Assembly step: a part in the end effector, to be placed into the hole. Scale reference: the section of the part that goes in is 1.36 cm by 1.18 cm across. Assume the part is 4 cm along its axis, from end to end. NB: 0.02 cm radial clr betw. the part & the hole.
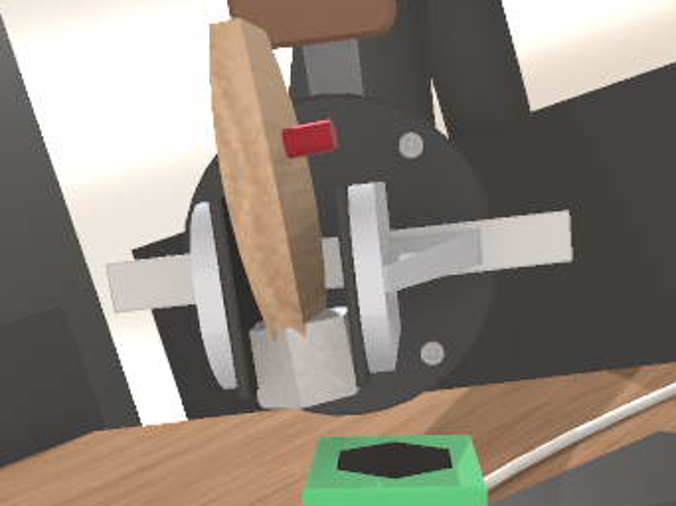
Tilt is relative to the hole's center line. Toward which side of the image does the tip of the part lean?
Right

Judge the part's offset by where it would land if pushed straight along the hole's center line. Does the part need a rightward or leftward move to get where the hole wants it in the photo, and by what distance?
Rightward, 9 mm

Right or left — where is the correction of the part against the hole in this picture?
Right

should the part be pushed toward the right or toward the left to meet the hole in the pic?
toward the right

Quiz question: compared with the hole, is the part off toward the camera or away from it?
Away from it
